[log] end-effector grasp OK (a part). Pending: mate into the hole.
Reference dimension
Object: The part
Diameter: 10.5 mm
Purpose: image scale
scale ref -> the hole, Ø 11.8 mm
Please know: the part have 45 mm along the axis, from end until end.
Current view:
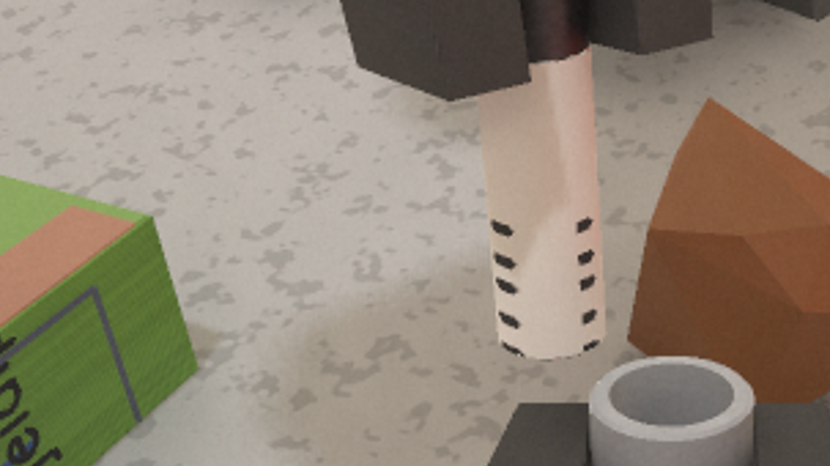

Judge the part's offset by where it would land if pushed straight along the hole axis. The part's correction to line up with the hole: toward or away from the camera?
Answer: Toward

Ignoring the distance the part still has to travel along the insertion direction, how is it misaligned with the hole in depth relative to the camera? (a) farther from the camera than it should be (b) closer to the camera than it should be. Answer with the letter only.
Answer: a

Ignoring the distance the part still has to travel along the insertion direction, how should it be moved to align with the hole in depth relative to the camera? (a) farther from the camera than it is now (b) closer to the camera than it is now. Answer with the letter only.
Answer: b

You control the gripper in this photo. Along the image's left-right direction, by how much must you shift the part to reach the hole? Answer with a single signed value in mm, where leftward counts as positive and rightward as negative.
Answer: -11.2 mm
